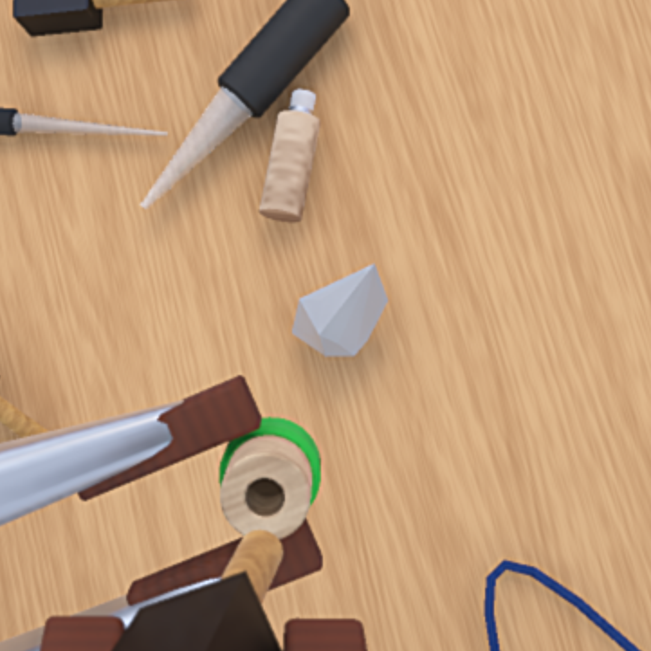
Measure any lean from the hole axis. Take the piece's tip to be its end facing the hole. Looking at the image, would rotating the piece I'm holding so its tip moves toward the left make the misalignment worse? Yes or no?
No

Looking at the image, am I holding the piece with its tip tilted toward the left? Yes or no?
No

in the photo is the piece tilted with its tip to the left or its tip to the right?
right

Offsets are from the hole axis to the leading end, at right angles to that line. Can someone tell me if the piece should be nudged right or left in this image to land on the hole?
It should be nudged left.

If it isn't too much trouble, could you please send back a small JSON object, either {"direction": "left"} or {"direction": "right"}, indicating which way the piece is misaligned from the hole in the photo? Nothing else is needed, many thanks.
{"direction": "right"}

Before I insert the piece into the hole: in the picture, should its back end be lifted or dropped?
Lifted
